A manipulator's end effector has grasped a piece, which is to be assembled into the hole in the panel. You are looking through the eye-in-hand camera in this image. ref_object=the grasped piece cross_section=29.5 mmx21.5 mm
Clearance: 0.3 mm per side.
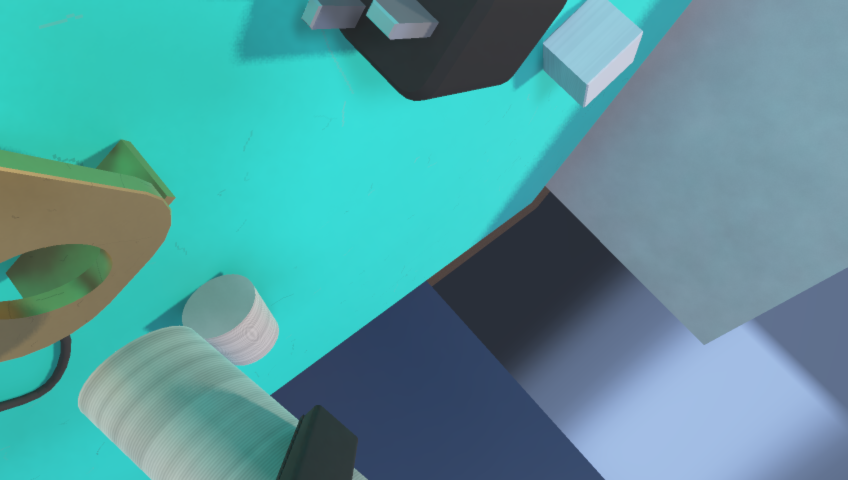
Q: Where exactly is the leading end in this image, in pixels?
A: (144, 370)

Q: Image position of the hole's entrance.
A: (46, 282)

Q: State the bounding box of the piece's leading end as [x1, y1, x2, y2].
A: [77, 325, 197, 416]

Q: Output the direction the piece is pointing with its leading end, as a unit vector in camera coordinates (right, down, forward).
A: [-0.79, -0.57, 0.24]

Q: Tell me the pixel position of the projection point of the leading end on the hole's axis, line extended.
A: (118, 382)

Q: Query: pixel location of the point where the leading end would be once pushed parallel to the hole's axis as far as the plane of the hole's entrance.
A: (72, 273)

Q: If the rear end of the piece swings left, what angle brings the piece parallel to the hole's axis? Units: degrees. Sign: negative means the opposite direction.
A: 9

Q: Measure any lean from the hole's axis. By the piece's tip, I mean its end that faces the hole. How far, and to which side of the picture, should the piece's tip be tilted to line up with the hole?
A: 9° to the right

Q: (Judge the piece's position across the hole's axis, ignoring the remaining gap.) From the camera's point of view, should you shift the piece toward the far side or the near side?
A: The near side

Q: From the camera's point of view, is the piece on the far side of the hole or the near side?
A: The far side

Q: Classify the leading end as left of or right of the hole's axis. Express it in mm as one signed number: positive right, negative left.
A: 5

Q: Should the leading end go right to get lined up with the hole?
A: no

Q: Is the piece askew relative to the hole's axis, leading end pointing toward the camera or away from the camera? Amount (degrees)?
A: away, 7°

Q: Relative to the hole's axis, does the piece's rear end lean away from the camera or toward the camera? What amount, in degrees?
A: toward, 7°

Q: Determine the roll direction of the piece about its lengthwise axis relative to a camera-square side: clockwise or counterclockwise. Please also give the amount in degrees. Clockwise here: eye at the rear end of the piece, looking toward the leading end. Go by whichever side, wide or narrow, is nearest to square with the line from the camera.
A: counterclockwise, 33°

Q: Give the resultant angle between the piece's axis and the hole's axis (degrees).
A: 12°
